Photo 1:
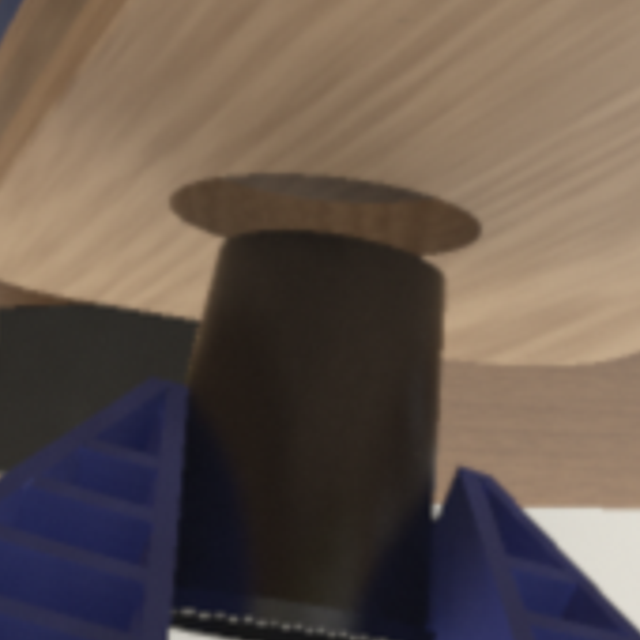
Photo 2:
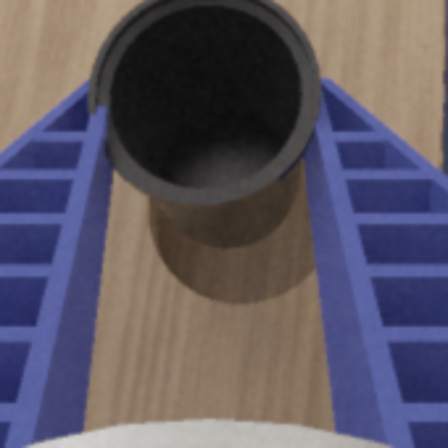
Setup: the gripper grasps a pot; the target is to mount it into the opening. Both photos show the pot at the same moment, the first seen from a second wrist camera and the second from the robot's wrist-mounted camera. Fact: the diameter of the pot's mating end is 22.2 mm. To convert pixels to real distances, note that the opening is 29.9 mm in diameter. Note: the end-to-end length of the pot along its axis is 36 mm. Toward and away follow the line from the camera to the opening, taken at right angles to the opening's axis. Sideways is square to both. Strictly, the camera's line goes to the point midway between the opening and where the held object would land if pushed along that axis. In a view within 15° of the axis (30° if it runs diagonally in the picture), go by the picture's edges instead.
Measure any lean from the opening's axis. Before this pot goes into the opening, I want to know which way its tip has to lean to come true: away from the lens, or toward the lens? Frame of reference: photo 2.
Toward the lens

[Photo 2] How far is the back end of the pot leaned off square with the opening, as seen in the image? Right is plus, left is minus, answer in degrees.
2°

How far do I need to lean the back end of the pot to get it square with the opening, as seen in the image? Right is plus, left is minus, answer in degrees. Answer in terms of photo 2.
-2°

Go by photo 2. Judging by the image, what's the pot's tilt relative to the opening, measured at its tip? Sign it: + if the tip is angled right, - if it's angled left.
-2°

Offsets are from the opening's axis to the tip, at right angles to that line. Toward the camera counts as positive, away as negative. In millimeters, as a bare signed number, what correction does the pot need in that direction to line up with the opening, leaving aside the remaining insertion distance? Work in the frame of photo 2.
4
